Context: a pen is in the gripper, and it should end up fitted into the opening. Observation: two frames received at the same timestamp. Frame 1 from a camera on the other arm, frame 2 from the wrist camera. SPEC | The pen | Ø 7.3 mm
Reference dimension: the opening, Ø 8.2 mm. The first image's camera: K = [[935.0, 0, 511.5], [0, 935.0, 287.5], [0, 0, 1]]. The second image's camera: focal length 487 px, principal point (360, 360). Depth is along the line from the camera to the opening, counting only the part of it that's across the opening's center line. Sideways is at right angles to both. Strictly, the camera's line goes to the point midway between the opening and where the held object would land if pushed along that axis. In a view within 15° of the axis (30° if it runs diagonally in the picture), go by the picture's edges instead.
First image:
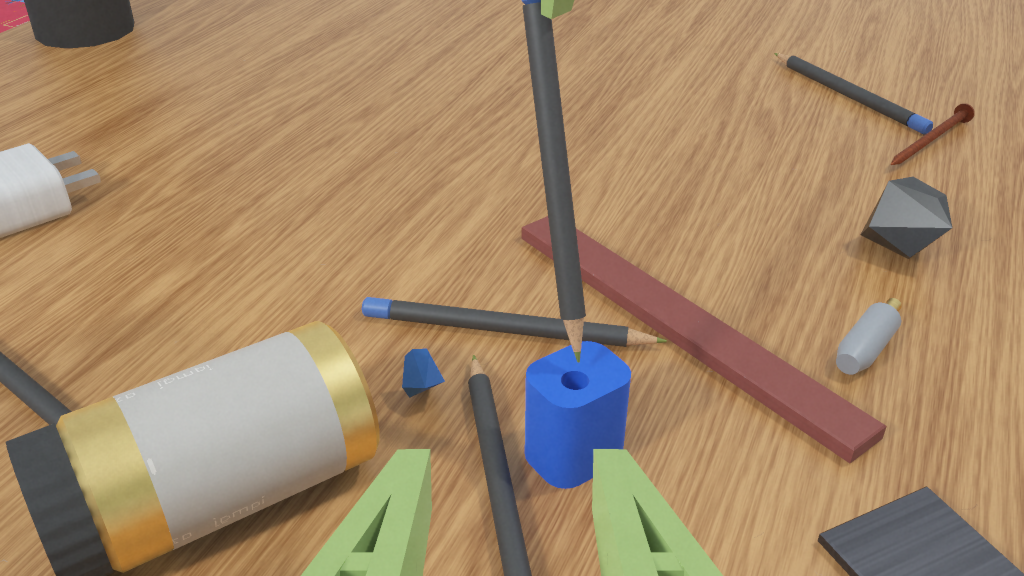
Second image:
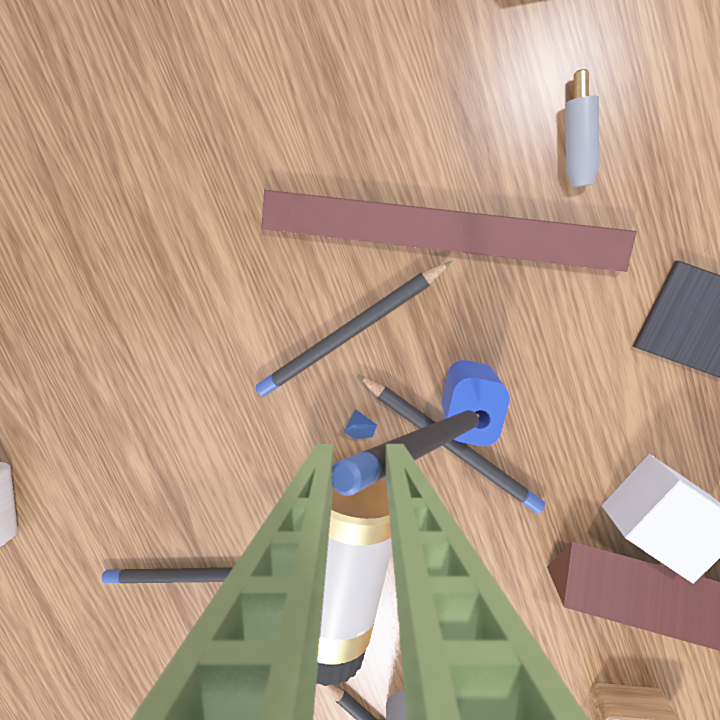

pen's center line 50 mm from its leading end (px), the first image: (558, 190)
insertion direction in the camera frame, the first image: [0.00, 0.81, 0.59]
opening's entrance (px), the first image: (575, 380)

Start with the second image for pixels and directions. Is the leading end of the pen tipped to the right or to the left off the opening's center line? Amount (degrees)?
right, 16°
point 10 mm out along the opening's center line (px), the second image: (483, 428)
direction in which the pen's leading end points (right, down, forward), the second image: [0.46, -0.02, 0.89]

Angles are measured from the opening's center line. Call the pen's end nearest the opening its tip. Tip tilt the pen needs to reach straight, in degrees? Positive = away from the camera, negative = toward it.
-19°

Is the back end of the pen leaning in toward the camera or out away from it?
toward

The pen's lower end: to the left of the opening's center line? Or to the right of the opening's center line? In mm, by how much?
left, 0.3 mm
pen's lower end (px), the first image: (578, 362)
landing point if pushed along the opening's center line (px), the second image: (476, 412)
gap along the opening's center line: 3.9 mm
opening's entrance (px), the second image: (480, 419)

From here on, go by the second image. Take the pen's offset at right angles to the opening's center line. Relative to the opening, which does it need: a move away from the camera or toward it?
away
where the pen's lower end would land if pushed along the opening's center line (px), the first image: (578, 372)
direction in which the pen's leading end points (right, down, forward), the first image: [0.13, 0.97, 0.22]
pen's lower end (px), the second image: (478, 415)

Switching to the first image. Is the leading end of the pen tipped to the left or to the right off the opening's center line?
right

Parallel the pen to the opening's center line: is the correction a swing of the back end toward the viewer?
yes

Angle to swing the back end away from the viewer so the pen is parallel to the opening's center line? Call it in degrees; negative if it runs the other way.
-22
